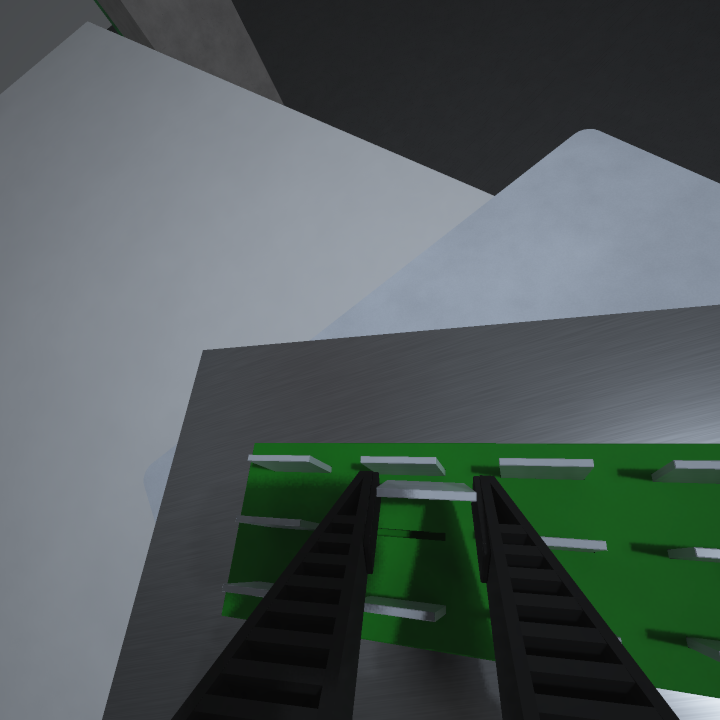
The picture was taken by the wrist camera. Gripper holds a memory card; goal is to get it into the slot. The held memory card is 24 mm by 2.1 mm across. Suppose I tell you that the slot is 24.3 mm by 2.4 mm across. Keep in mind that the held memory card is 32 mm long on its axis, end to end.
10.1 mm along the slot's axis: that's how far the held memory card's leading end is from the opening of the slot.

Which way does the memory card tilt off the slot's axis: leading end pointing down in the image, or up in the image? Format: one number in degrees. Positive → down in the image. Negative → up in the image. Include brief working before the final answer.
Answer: Leading end at (425, 484)
30 mm back along its center line: (425, 493)
If it were straight, that would be at (403, 465)
The difference has a component of 28.5 px down in the image
At about 4.1 px/mm, that's 28.5 / 4.1 = 7.0 mm
Its back end leans asin(7.0 / 30) = 13° that way, so its leading end points up in the image
So: -13
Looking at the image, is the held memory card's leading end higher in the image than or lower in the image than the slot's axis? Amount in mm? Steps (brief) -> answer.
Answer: Leading end at (425, 484), slot at (408, 534)
Gap along the axis ≈ 10.1 mm
Pushed straight in, it lands at (430, 489)
Its miss has a component of 43.5 px up in the image
Scale that way ≈ 3.18 px/mm
Offset = 43.5 / 3.18 = 13.7 mm
So: higher, 13.7 mm
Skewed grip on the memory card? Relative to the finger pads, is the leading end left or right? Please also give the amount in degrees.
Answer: 0°
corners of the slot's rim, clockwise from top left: (373, 527), (445, 532), (445, 541), (372, 535)
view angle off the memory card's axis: 4°
